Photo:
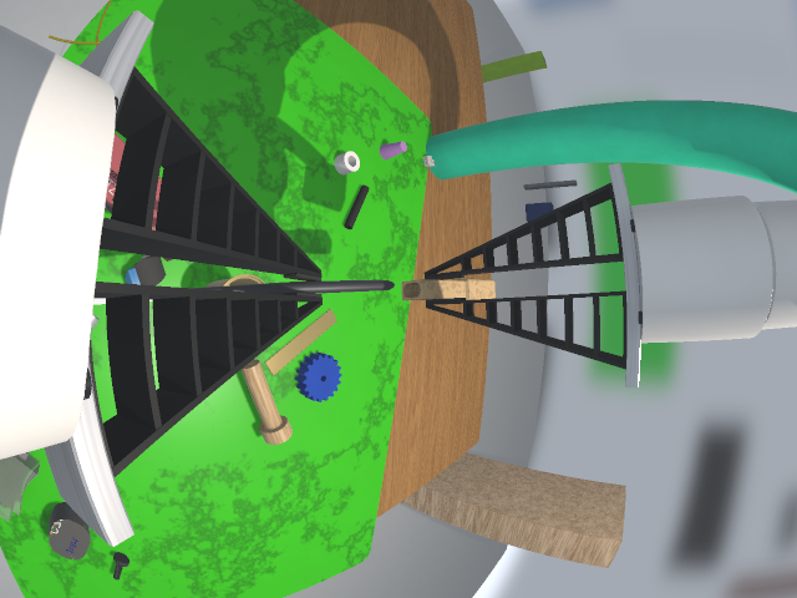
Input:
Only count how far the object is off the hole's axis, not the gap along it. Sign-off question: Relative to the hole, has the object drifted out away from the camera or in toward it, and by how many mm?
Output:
In toward the camera, 2.7 mm
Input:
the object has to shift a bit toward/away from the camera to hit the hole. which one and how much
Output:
away, 2.7 mm
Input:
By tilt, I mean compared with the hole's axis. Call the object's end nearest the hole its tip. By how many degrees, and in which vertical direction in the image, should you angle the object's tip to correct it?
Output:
2° down
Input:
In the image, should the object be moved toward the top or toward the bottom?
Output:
Bottom
